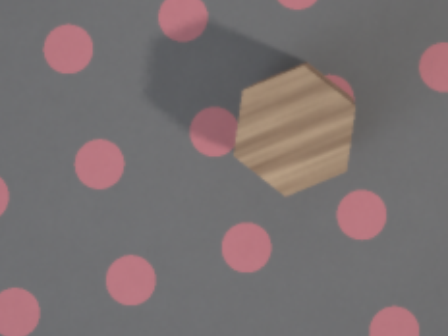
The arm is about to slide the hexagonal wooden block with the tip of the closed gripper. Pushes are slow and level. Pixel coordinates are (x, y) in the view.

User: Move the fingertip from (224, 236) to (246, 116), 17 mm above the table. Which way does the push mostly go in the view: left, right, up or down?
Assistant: up

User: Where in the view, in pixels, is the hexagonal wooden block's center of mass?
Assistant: (297, 124)

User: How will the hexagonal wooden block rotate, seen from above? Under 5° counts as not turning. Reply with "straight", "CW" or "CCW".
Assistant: CW
